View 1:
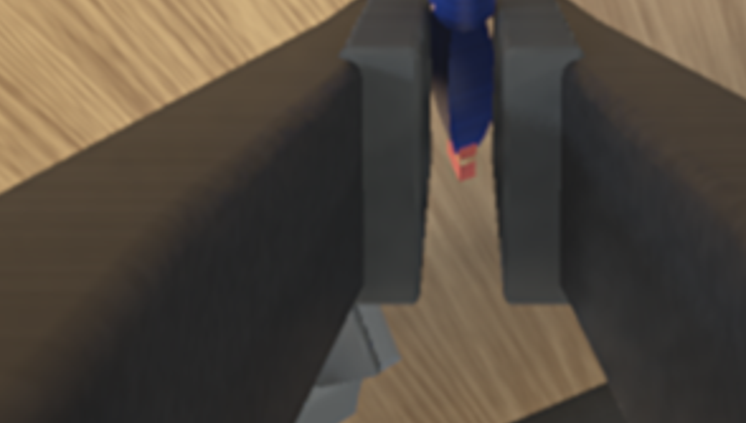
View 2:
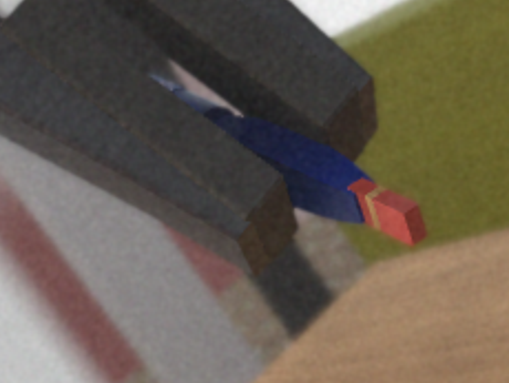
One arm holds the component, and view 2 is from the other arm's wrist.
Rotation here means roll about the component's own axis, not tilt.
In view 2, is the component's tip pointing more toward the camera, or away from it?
toward
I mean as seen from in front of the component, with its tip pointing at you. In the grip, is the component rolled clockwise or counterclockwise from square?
clockwise
